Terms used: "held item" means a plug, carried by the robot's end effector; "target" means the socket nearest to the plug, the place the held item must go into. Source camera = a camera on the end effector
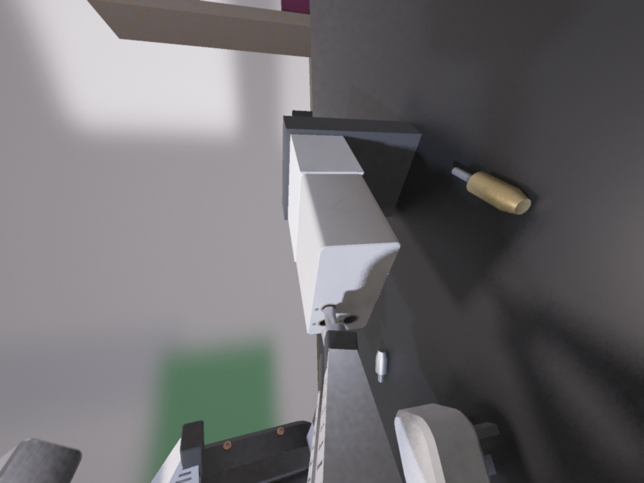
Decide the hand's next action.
It's lined up and straight, so push it straight in.
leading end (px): (328, 308)
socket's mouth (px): (328, 307)
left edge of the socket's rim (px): (322, 309)
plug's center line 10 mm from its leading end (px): (332, 327)
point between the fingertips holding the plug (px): (336, 347)

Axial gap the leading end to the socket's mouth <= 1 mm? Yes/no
yes
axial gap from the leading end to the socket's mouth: 0.2 mm
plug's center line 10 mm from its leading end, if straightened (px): (332, 327)
